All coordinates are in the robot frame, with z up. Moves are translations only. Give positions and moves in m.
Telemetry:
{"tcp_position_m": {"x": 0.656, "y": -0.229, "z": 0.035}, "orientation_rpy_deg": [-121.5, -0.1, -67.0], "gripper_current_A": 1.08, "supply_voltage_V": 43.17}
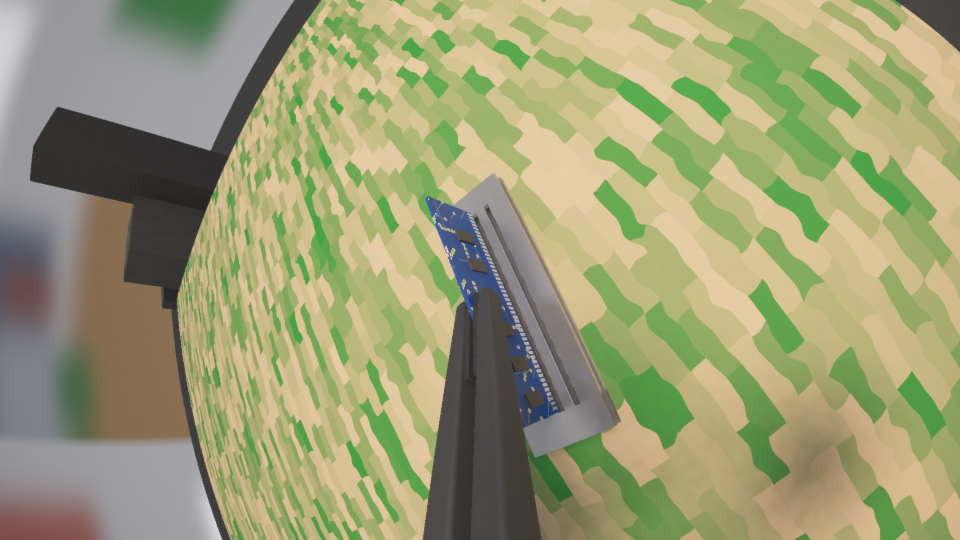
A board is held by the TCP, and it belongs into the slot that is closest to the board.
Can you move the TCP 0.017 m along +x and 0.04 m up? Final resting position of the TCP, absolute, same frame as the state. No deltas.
{"x": 0.673, "y": -0.229, "z": 0.075}
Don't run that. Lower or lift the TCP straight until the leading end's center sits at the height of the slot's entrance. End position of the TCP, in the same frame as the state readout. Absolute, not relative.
{"x": 0.656, "y": -0.229, "z": 0.032}
